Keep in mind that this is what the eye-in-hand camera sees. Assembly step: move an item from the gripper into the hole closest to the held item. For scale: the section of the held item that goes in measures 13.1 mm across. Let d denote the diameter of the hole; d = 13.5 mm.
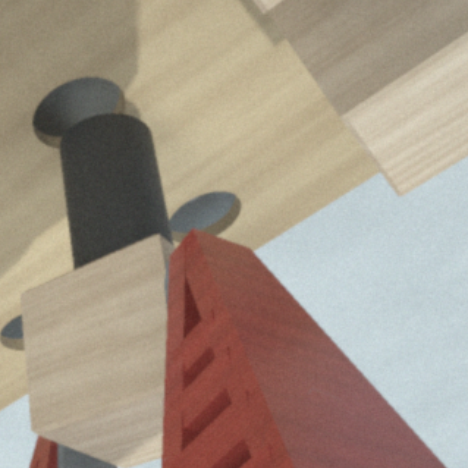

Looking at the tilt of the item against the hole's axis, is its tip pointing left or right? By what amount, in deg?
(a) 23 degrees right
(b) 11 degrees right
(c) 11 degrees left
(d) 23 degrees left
b

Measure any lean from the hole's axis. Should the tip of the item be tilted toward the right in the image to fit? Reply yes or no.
no

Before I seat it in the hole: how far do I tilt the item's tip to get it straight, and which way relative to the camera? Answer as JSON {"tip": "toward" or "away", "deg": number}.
{"tip": "away", "deg": 2}

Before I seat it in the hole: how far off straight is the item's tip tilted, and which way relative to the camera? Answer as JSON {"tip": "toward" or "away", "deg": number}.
{"tip": "toward", "deg": 2}

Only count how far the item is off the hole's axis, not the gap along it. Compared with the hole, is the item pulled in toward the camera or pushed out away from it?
Pushed out
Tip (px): [105, 144]
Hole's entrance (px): [79, 114]
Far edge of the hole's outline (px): [92, 144]
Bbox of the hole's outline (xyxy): [32, 76, 125, 149]
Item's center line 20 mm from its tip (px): [125, 267]
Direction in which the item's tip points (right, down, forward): [-0.09, -0.83, 0.55]
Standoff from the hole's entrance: 0.34 cm
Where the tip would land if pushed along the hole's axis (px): [98, 127]
